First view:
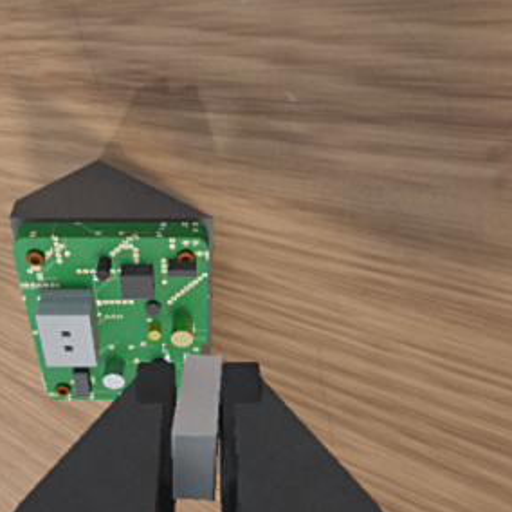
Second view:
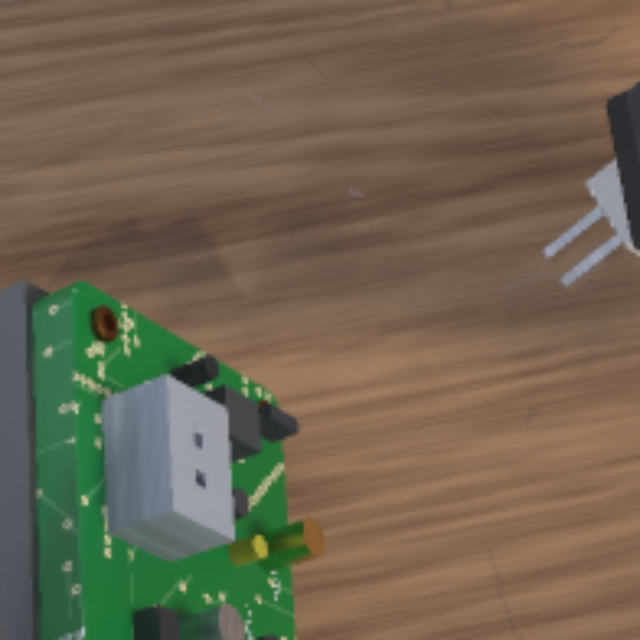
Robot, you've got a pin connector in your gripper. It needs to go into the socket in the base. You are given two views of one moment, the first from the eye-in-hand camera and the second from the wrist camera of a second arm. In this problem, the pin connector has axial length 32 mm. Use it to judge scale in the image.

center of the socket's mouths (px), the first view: (67, 342)
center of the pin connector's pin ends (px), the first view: (205, 360)
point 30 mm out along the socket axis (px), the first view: (45, 442)
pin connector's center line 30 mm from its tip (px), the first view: (194, 458)
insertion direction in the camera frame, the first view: [0.00, -0.66, 0.75]
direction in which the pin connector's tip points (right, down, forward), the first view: [0.06, -0.37, 0.92]
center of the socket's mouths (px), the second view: (201, 458)
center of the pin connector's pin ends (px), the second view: (557, 270)
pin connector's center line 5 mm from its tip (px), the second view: (591, 243)
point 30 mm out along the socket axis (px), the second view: (429, 374)
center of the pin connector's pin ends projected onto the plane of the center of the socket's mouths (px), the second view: (335, 356)
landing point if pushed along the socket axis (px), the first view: (204, 256)
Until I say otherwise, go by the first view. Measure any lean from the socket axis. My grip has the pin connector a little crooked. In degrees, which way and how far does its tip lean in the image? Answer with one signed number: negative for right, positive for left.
-6.5°
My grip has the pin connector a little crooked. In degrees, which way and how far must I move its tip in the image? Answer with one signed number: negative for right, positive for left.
6.5°
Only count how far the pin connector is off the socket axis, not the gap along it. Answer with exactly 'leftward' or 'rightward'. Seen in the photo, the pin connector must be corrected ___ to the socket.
leftward
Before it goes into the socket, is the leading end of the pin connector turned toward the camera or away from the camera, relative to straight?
away
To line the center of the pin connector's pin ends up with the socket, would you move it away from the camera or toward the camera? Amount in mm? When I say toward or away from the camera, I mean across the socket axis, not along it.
away, 31.6 mm
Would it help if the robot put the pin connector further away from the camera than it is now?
Yes
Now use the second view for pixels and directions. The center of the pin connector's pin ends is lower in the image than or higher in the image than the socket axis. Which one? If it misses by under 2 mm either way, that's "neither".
higher
